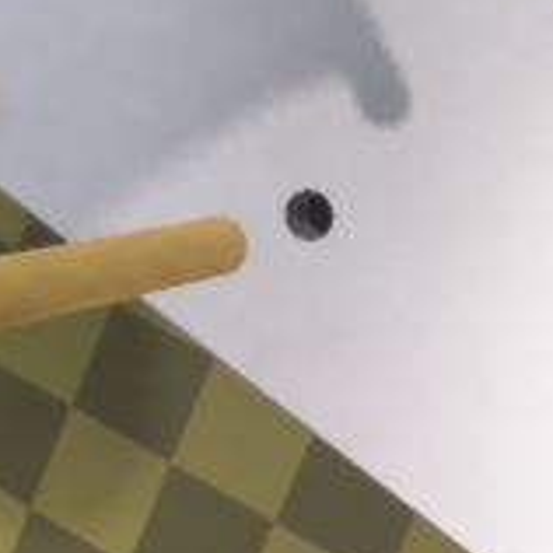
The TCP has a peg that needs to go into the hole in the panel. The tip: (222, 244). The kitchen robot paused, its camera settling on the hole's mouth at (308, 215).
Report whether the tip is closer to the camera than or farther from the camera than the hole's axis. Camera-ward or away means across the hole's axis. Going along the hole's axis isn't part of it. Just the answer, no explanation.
Closer

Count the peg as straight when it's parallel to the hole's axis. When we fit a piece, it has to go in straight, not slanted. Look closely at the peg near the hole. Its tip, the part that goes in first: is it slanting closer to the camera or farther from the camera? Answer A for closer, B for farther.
A

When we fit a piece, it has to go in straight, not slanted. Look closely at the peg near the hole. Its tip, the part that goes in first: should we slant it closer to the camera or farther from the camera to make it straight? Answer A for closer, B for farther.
B

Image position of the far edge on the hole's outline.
(285, 221)

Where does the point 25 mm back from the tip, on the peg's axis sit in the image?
(37, 284)

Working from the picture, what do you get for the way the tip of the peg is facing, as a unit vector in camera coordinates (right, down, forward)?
[0.58, -0.06, 0.81]

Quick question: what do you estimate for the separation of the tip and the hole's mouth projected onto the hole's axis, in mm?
39.5 mm

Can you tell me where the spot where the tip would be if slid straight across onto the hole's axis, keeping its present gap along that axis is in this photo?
(125, 261)
